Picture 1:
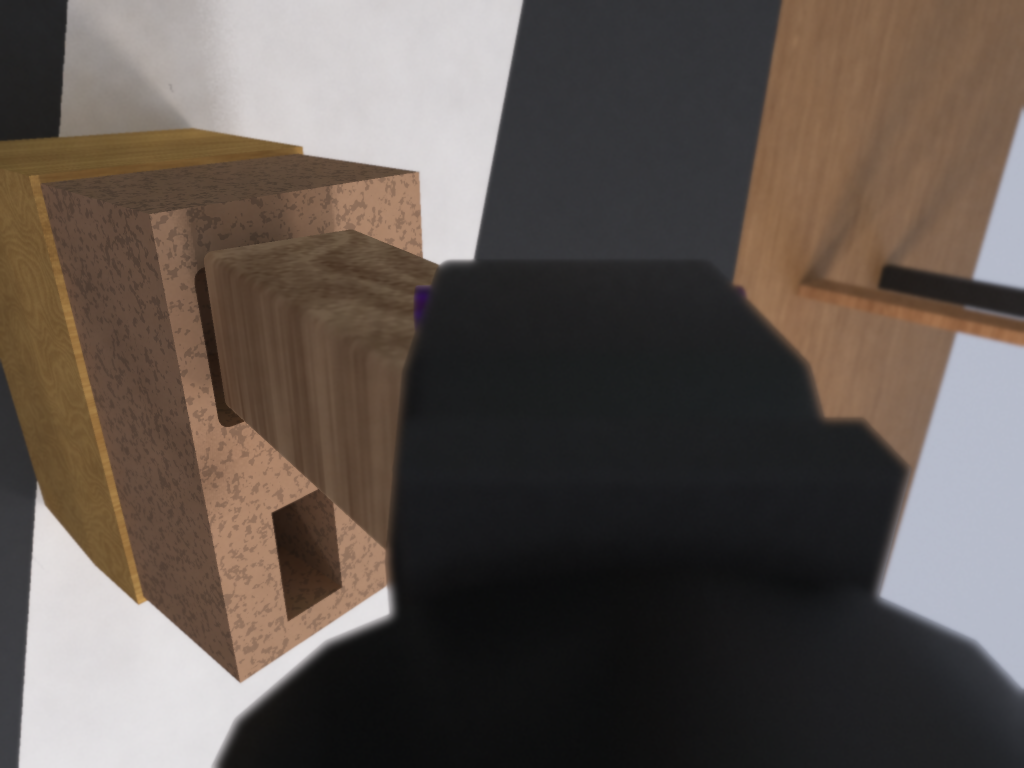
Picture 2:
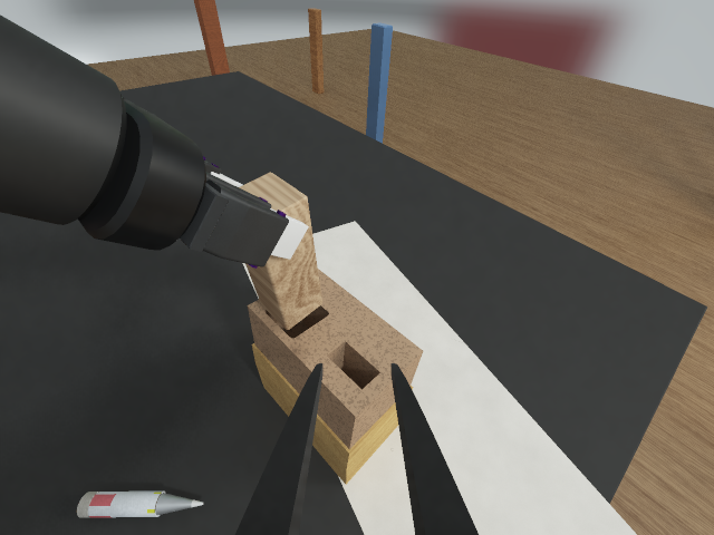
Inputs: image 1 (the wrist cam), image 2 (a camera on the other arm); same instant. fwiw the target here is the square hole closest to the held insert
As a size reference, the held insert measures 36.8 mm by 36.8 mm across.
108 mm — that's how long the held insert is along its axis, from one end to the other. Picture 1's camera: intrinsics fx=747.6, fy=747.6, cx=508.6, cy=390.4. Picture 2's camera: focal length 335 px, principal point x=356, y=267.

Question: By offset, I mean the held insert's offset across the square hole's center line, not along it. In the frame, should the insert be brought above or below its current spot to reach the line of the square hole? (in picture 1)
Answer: Below

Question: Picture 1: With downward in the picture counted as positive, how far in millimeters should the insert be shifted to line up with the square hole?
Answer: +4.3 mm

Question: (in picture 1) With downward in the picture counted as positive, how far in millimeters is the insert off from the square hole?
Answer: -4.3 mm

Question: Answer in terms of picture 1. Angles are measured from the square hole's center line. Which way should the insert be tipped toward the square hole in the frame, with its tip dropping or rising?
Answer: dropping

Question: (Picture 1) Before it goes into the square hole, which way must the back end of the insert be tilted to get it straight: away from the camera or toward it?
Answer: The back end must be tilted 7° away from the camera.

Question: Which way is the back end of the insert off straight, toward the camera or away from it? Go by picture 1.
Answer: Toward the camera, by 7°.

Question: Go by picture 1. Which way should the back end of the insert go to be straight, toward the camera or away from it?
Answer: Away from the camera, by 7°.

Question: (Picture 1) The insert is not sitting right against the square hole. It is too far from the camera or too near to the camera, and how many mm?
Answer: Too near to the camera, by 3.6 mm.

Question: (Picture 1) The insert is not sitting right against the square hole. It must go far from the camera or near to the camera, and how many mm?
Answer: Far from the camera, by 3.6 mm.

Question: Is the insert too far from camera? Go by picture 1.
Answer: No
